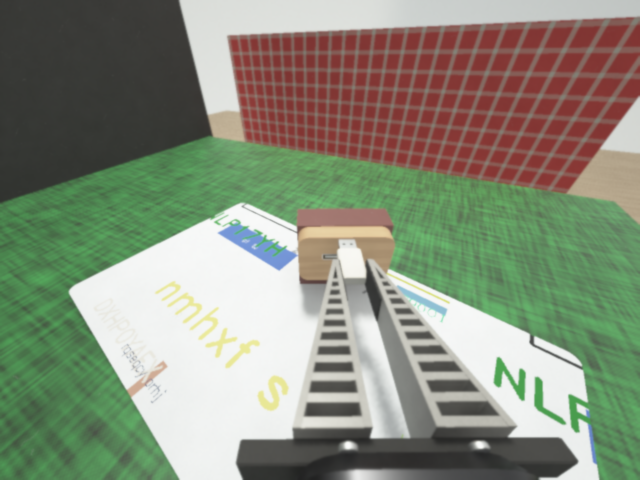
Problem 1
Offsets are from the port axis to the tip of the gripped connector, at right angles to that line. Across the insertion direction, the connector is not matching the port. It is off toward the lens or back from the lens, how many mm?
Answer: Toward the lens, 12.9 mm.
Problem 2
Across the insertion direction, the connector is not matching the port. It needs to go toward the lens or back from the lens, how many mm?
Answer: Back from the lens, 12.9 mm.
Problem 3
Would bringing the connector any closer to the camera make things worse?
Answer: Yes
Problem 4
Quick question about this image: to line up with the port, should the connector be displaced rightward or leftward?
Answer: It should be displaced leftward.
